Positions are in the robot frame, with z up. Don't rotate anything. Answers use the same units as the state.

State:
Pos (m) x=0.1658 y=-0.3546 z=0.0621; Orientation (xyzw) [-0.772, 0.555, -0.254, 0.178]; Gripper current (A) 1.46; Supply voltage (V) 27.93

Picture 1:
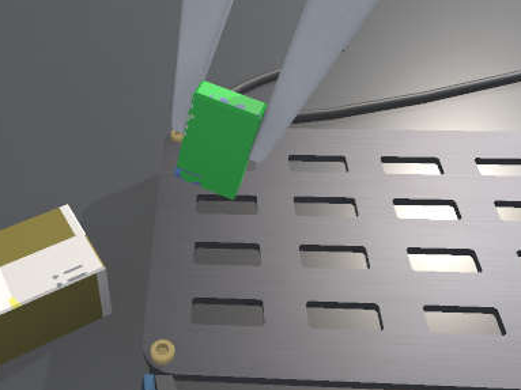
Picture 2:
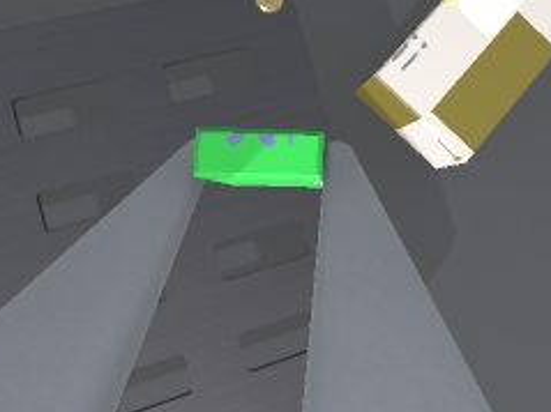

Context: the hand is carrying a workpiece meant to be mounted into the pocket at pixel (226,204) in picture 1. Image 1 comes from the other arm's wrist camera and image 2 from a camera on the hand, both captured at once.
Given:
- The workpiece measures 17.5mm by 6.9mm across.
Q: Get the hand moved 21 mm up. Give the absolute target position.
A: x=0.1658 y=-0.3546 z=0.0831

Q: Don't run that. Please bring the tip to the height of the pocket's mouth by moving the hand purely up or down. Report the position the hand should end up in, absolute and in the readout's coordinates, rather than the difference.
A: x=0.1658 y=-0.3546 z=0.0384
